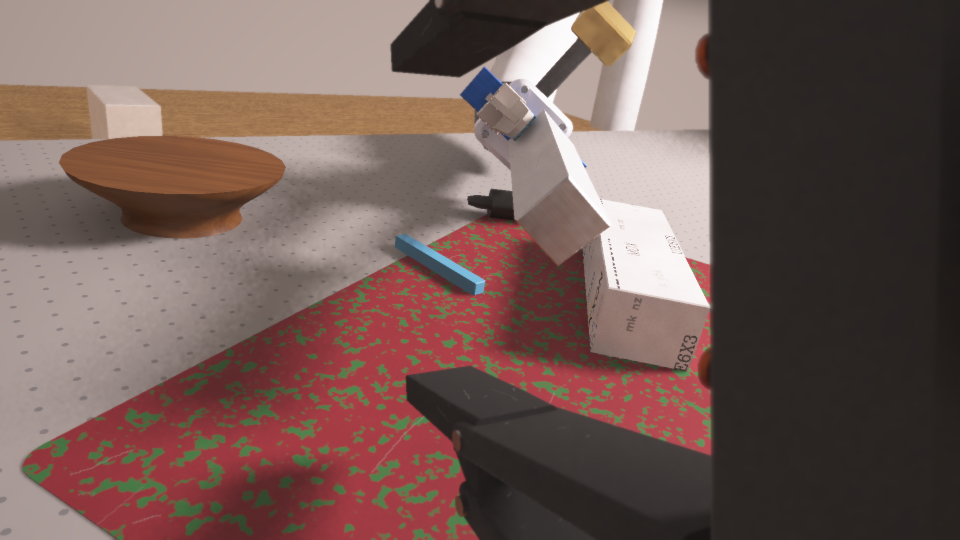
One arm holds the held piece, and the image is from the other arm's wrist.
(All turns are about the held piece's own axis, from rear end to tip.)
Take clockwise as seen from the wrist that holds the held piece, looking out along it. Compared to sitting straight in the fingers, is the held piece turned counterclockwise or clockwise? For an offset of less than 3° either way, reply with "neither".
Counterclockwise

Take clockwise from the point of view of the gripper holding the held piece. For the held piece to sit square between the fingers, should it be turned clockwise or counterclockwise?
Clockwise

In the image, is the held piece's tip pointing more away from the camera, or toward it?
Toward
